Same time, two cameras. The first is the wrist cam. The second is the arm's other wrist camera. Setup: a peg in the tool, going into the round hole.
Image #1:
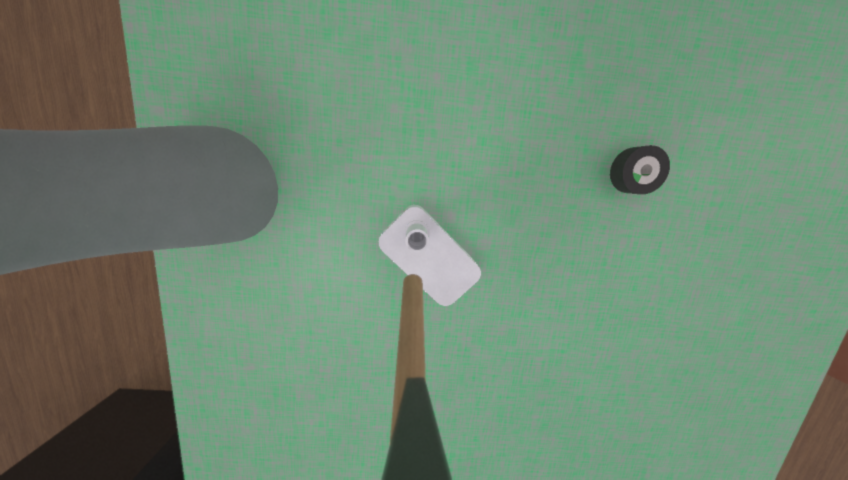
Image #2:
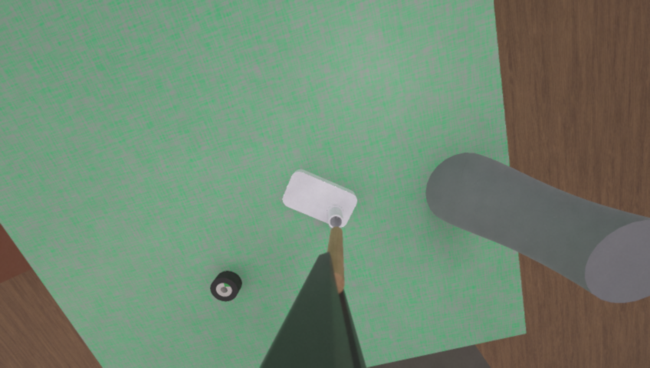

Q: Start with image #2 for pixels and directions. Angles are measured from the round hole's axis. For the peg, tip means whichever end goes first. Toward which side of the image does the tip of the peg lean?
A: Right
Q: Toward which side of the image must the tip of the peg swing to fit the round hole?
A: Left
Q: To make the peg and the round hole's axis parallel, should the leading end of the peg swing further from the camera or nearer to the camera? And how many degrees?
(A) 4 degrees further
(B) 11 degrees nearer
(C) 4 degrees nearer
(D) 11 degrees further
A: B
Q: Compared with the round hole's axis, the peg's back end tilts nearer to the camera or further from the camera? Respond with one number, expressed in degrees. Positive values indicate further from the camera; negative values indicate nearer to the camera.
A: -11
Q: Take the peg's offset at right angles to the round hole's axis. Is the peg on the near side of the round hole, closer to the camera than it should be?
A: Yes
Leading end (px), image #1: (412, 282)
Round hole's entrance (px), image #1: (417, 241)
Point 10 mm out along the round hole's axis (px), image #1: (417, 244)
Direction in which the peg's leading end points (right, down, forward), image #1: [-0.02, -0.42, 0.91]
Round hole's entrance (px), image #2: (335, 221)
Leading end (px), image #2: (336, 232)
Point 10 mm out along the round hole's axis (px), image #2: (336, 225)
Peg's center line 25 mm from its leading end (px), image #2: (335, 242)
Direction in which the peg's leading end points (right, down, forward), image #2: [0.07, -0.06, 1.00]
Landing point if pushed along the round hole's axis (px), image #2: (334, 211)
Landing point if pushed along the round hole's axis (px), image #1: (413, 256)
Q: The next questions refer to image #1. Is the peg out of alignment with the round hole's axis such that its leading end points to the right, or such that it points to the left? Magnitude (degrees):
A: 1 degree right
